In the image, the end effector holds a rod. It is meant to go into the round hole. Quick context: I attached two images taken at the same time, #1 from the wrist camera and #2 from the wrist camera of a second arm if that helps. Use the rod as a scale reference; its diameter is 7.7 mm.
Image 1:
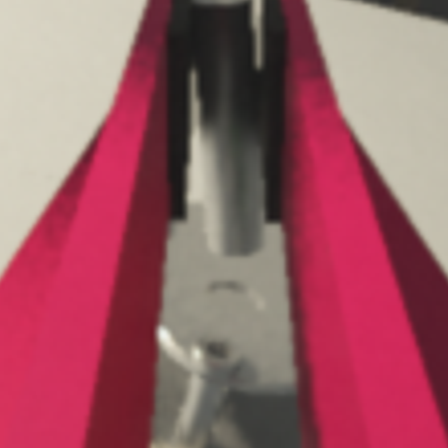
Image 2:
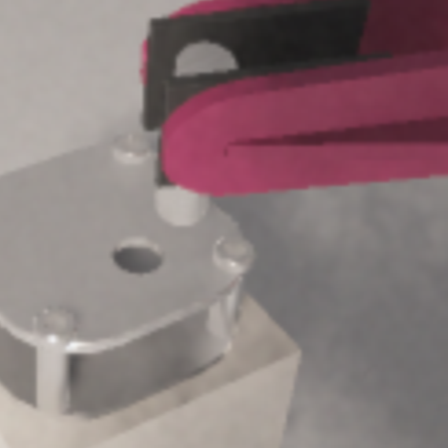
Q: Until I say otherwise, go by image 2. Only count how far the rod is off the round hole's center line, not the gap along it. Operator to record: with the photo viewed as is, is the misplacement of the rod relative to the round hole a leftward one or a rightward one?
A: Rightward

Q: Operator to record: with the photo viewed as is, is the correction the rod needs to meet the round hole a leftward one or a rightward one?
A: Leftward

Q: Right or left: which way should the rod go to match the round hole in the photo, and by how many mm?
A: Left, 5.7 mm

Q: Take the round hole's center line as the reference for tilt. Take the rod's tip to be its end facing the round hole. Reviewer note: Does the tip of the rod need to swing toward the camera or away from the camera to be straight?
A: The tip needs to swing 17° toward the camera.

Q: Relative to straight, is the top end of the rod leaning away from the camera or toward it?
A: It leans 17 degrees toward the camera.

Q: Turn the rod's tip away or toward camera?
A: toward

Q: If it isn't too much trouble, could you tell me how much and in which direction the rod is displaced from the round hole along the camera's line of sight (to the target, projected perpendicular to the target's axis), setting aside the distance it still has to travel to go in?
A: 0.9 mm toward the camera

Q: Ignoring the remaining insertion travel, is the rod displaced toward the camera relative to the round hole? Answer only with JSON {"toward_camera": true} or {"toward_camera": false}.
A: {"toward_camera": true}

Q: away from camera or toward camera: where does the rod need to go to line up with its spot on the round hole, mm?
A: away from camera, 0.9 mm
